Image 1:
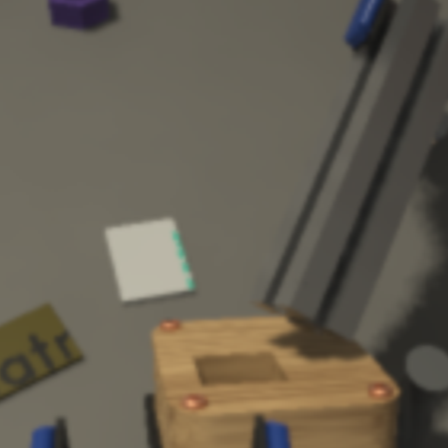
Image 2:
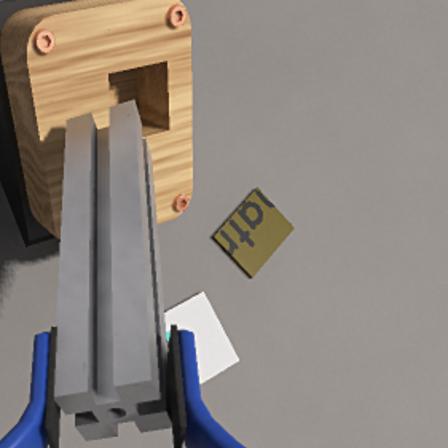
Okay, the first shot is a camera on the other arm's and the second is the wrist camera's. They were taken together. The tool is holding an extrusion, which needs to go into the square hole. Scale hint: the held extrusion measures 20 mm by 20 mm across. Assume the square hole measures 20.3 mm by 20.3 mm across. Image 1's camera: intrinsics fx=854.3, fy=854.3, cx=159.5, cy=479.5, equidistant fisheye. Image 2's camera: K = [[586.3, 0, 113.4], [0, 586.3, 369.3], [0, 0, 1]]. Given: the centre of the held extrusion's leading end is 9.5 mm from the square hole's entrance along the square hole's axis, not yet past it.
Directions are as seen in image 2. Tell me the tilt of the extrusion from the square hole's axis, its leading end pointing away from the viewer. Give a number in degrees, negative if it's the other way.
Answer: 16

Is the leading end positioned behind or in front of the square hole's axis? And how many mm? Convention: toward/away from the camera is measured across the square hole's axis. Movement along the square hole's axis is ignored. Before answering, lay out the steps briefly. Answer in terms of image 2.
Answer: Image 2: leading end at (110, 139), square hole at (140, 103)
Image 1: leading end at (299, 320), square hole at (238, 367)
Let g be the gap along the axis, d the offset away from image 2's camera, and s the offset downward in image 2
s ≈ 12.6 mm
In image 2 it looks -5.1 mm out along the axis: 0.53 g + 0.85 d - 0.05 s = -5.1
In image 1 it looks 11.6 mm out along the axis: 0.94 g + 0.13 d + 0.32 s = 11.6
Solving: g = 9.6 mm, d = -11.2 mm
Answer: In front, 11.2 mm

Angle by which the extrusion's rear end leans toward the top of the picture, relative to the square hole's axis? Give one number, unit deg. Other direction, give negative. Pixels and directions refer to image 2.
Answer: -30

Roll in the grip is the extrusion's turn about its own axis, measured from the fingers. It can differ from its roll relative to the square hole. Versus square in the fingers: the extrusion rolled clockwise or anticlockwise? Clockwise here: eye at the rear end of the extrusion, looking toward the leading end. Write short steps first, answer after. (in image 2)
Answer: Across its leading end, its midline runs from (78, 148) to (143, 130)
Square in the fingers, that would run from (76, 140) to (144, 139)
So it's rolled about 16° anticlockwise
Answer: Anticlockwise

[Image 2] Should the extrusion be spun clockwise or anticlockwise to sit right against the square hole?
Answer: clockwise

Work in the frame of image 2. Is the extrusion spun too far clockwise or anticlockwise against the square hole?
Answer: anticlockwise

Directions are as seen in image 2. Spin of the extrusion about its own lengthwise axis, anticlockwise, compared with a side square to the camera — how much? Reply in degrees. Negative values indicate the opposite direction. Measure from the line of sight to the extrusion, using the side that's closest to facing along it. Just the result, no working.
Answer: 16
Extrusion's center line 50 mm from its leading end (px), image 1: (372, 144)
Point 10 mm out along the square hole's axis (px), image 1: (238, 328)
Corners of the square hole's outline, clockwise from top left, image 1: (192, 356), (272, 352), (289, 380), (202, 385)
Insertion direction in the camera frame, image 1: [0.04, 0.89, 0.46]
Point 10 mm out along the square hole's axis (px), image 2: (157, 109)
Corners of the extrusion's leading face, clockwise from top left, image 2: (66, 119), (134, 99), (152, 158), (89, 175)
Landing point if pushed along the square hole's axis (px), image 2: (96, 132)
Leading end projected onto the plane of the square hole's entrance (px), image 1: (298, 357)

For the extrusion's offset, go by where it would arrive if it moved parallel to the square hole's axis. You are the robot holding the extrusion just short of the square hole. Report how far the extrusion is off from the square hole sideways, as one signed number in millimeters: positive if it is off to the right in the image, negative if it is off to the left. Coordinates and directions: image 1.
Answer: +14.6 mm

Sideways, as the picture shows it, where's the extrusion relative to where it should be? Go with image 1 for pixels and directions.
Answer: Too far right
